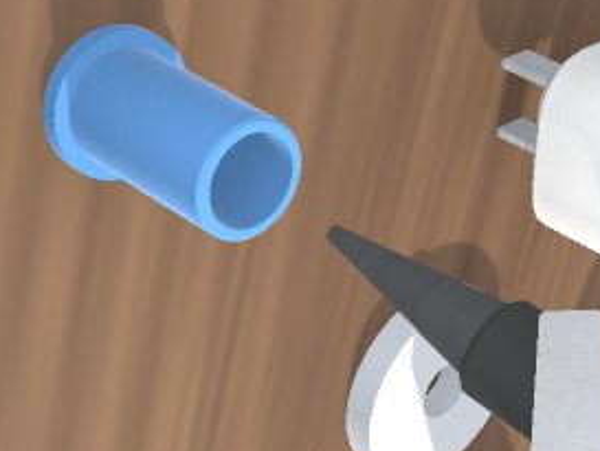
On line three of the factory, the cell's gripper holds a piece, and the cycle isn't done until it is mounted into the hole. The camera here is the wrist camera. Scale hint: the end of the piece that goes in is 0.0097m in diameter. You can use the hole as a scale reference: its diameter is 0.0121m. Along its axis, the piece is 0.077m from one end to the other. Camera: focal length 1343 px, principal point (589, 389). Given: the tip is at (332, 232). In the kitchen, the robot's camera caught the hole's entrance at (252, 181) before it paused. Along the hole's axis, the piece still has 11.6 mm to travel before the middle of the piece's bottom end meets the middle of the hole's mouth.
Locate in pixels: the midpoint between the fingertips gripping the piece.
(574, 383)

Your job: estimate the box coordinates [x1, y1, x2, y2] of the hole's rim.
[209, 131, 292, 229]

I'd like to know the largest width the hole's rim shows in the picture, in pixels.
105 px

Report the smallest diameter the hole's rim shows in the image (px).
74 px

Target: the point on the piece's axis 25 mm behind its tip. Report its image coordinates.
(504, 352)

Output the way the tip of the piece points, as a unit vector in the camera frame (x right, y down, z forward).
[-0.80, -0.55, 0.25]

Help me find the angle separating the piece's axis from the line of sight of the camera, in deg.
63 deg

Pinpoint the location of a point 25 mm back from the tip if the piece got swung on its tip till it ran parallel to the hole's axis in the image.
(495, 327)

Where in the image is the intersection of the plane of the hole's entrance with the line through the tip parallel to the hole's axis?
(264, 192)

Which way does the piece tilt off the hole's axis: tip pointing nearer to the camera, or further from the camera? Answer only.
nearer

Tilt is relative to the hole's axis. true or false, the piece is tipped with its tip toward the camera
true

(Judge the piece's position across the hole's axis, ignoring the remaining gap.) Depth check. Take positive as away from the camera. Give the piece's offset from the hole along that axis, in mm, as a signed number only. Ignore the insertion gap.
+2.7

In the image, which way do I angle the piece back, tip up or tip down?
Tip down
